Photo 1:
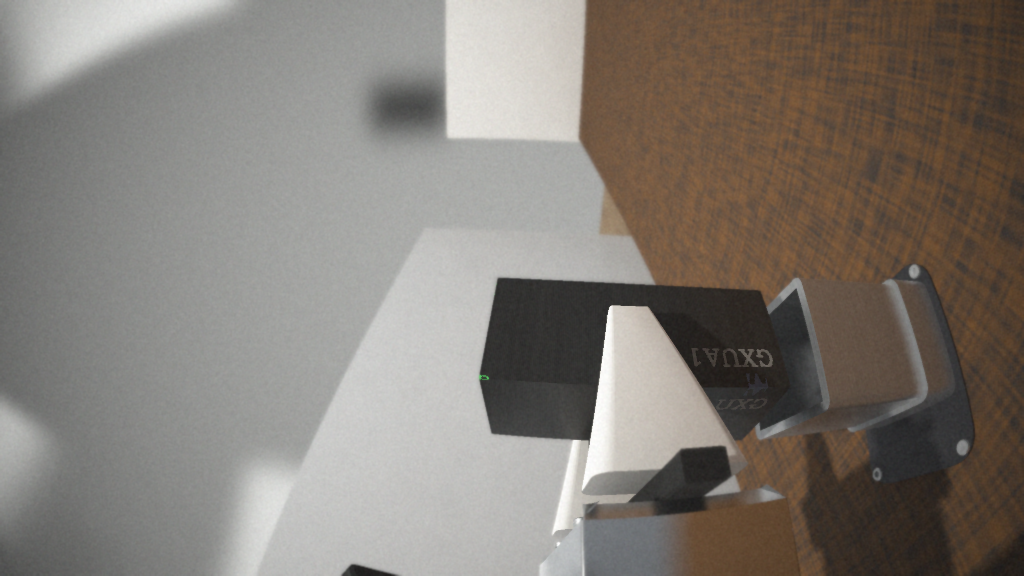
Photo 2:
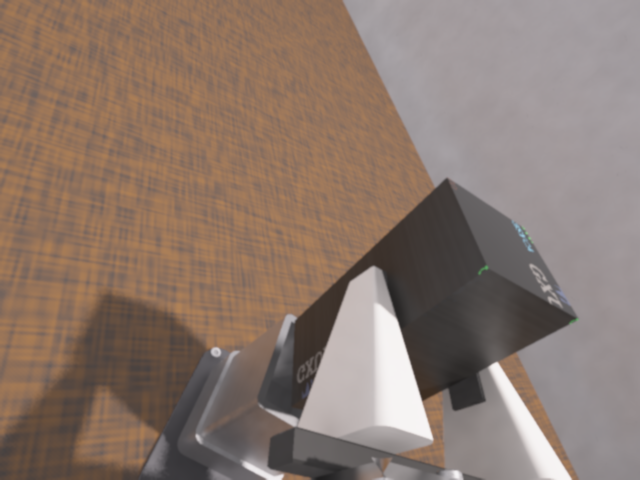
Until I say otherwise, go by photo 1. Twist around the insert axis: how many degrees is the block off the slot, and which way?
13.0°, counterclockwise
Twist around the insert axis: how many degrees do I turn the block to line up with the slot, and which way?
13.0°, clockwise
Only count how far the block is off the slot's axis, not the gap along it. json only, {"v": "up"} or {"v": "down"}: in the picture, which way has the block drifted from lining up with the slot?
{"v": "down"}
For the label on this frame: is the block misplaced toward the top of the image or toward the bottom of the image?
Bottom
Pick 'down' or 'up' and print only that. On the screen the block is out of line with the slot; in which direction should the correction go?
up
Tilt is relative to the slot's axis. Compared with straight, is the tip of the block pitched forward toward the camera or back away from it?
The tip is pitched forward toward the camera.
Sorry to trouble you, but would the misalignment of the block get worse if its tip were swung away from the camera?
No
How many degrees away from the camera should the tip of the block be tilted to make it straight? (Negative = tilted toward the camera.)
4.7°
